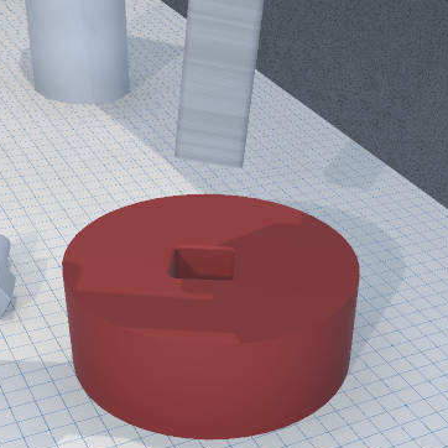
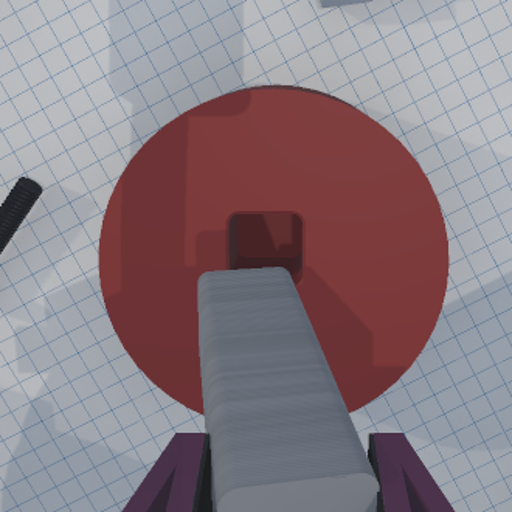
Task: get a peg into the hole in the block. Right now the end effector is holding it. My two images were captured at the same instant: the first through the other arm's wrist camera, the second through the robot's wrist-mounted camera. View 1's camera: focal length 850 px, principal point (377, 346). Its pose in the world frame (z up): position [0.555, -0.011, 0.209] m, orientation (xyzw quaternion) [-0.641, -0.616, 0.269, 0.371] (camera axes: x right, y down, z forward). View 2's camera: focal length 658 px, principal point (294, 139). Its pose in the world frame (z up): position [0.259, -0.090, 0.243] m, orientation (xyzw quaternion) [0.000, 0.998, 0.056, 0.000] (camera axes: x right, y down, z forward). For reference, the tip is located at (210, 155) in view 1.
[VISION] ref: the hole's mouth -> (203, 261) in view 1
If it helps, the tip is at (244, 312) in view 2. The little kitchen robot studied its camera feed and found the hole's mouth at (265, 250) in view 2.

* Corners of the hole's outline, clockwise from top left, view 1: (174, 245), (235, 248), (233, 279), (168, 276)
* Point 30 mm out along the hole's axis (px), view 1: (202, 190)
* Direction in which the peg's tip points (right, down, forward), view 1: [-0.19, 0.89, 0.41]
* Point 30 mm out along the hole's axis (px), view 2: (260, 281)
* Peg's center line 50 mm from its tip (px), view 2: (274, 441)
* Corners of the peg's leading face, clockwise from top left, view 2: (197, 272), (290, 266), (289, 350), (199, 358)
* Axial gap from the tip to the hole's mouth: 45 mm
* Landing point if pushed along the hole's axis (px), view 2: (255, 259)
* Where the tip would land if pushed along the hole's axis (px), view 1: (210, 266)
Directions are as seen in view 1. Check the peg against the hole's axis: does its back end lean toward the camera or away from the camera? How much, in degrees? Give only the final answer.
Away, 9.9°
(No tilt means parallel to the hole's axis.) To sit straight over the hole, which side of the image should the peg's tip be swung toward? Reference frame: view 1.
Right
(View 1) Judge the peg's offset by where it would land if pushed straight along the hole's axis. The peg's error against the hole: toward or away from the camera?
Toward
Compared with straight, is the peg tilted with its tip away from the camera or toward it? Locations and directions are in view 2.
It's tilted with its tip toward the camera.
